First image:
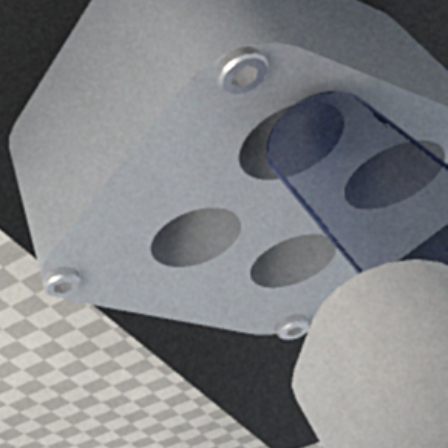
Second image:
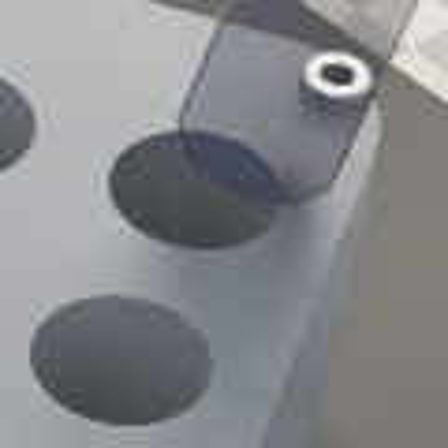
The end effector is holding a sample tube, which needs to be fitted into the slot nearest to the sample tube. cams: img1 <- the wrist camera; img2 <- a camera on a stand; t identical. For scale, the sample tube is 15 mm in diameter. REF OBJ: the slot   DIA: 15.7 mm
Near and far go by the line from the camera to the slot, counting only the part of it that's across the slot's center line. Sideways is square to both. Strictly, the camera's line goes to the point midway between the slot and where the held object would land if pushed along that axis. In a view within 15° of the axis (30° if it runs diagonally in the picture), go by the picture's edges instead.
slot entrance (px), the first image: x=290, y=142
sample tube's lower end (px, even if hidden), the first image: x=317, y=137
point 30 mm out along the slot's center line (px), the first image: x=402, y=305
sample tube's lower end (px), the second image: x=252, y=157
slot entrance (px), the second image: x=195, y=189
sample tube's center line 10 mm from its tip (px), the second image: x=294, y=63
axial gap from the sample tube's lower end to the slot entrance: 4 mm
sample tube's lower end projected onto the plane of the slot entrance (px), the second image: x=246, y=191
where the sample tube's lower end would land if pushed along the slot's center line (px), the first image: x=304, y=119
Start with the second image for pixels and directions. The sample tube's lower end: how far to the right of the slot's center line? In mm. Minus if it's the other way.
4
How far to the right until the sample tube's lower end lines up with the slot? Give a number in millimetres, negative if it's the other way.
-4
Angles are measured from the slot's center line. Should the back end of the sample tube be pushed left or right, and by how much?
Left, 12.5°
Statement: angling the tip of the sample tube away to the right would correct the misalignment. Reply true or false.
true
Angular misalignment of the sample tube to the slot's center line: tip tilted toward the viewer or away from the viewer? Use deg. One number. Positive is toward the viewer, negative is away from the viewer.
9.8
